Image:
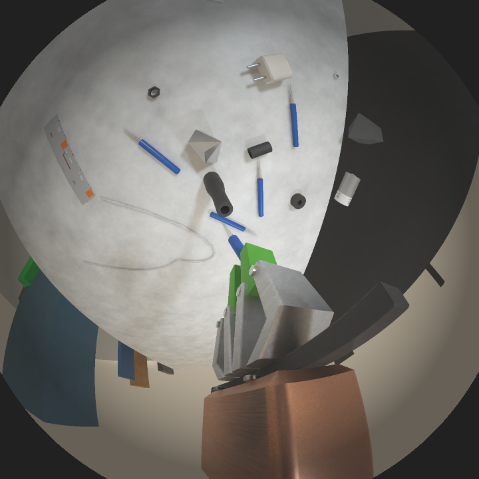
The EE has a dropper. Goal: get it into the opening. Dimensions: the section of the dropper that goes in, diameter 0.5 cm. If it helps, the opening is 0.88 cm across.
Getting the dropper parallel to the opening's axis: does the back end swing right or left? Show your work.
Tip at (220, 221)
30 mm back along its center line: (232, 238)
If it were straight, that would be at (228, 240)
The difference has a component of 5.1 px right
At about 1.25 px/mm, that's 5.1 / 1.25 = 4.1 mm
Its back end leans asin(4.1 / 30) = 8° that way, so its tip points left
Answer: Left

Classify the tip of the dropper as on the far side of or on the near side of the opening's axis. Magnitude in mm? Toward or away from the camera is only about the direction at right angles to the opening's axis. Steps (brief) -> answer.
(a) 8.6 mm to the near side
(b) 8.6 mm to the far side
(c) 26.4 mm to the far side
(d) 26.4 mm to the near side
Tip at (220, 221), opening at (225, 210)
Gap along the axis ≈ 1.5 mm
Pushed straight in, it lands at (220, 220)
Its miss has a component of 7.7 px to the far side
Scale that way ≈ 0.9 px/mm
Offset = 7.7 / 0.9 = 8.6 mm
Answer: b
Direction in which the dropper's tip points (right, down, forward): [-0.40, -0.56, 0.73]
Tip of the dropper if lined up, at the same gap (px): (225, 210)
